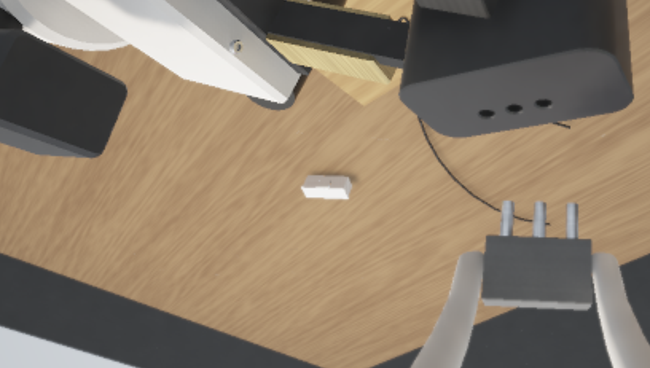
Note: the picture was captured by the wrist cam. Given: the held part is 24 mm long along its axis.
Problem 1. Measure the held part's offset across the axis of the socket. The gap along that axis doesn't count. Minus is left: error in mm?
7.2 mm
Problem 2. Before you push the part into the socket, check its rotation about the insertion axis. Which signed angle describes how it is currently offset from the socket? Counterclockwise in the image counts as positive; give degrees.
-21°
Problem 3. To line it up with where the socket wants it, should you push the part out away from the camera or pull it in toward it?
Pull in
